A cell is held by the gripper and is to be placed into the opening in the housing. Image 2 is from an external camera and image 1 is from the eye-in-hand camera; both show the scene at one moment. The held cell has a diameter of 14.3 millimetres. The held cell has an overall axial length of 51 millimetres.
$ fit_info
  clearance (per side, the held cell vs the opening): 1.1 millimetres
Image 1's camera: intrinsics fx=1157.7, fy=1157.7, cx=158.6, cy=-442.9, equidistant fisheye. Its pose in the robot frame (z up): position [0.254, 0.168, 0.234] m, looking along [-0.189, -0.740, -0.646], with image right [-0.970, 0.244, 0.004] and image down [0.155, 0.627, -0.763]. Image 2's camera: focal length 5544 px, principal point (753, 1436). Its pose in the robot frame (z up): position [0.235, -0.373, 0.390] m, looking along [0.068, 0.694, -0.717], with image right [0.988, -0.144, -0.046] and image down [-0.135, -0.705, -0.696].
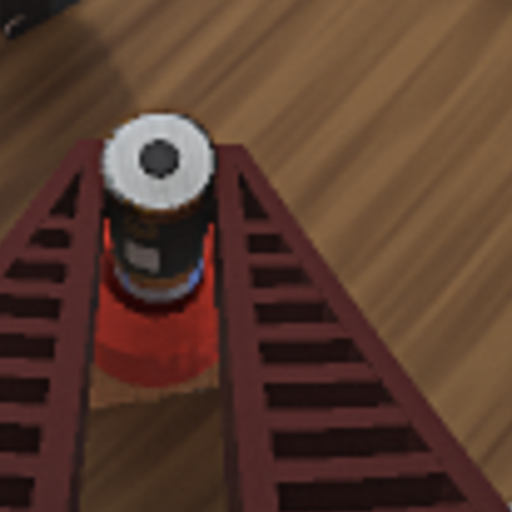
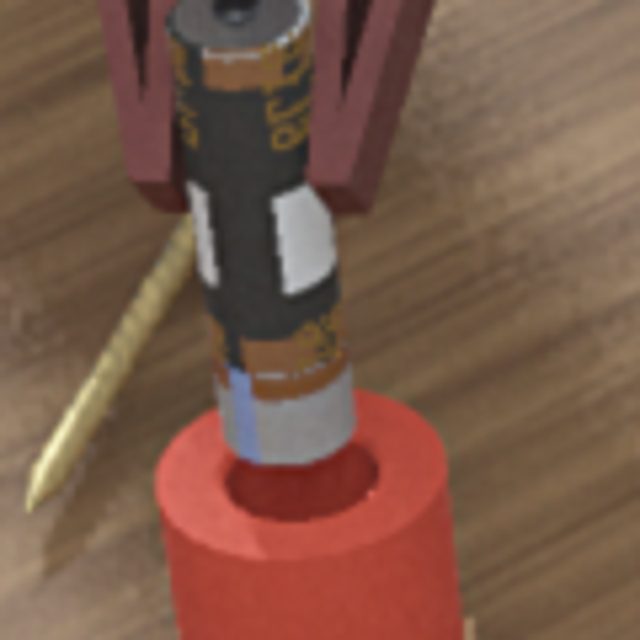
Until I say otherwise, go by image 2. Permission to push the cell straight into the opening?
Yes. It's lined up and straight, so guide it straight in.

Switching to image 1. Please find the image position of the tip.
(158, 261)

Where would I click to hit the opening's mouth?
(154, 268)

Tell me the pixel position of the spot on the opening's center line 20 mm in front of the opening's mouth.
(154, 236)

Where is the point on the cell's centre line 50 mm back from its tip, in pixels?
(159, 160)

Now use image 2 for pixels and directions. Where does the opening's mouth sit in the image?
(300, 471)

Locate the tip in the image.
(289, 427)

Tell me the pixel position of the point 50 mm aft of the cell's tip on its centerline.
(236, 14)

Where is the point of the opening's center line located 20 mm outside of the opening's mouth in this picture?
(280, 314)

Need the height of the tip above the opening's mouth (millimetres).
5.6 mm

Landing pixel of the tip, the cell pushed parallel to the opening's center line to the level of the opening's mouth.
(295, 470)

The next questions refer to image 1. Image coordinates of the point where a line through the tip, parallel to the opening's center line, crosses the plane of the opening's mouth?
(158, 269)
